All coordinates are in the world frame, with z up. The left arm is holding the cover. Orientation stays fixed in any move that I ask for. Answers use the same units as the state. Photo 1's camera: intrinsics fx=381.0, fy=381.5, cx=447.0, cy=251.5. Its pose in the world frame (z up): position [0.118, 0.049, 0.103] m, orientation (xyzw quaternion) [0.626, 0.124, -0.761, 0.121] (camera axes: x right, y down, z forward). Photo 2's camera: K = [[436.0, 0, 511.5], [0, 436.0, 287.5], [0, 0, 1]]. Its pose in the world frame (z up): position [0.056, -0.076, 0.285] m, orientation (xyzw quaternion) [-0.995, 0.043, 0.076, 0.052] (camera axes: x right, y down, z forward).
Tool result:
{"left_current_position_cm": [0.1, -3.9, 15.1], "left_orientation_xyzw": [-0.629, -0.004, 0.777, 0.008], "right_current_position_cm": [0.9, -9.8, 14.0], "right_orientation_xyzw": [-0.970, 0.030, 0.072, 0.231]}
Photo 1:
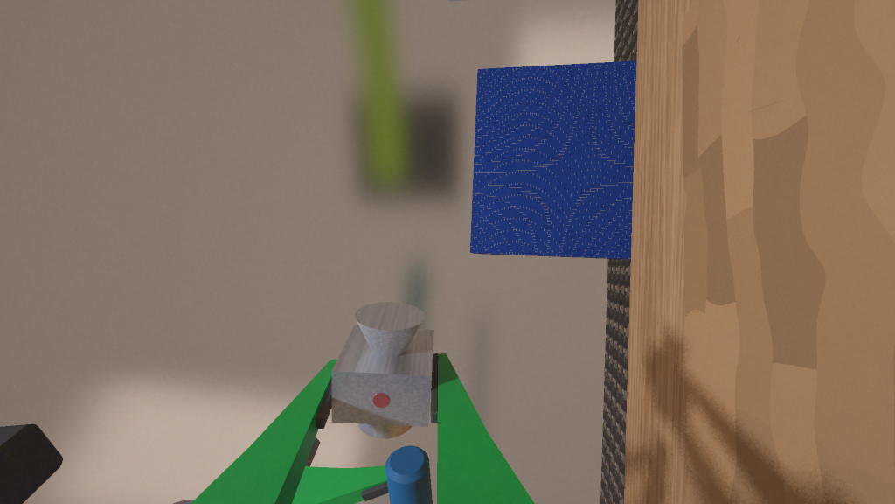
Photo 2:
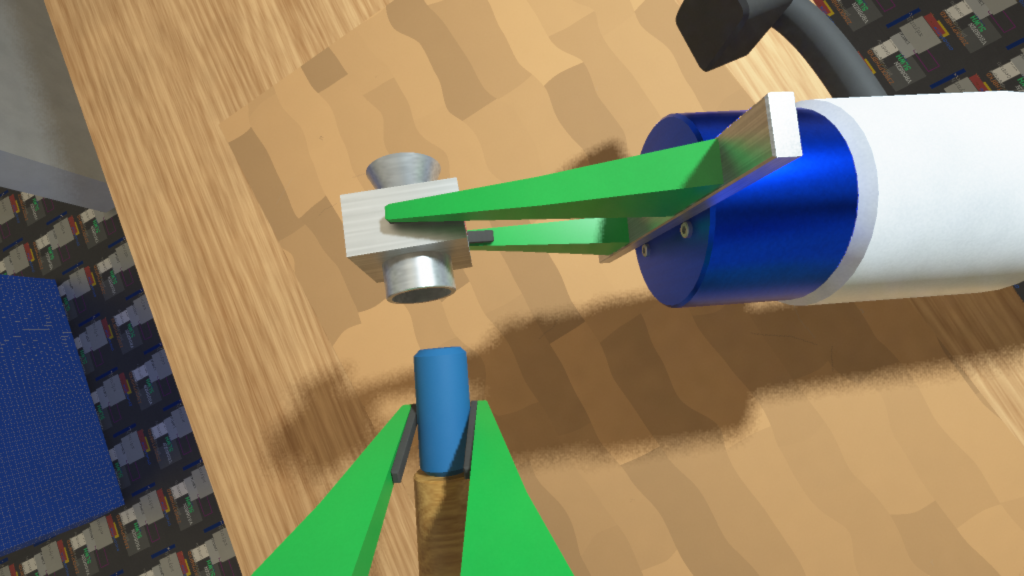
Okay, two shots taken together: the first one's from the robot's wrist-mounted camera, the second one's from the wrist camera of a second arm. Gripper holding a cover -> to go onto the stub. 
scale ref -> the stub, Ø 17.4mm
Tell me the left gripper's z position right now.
15.1
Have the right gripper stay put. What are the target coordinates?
[0.9, -9.8, 14.0]
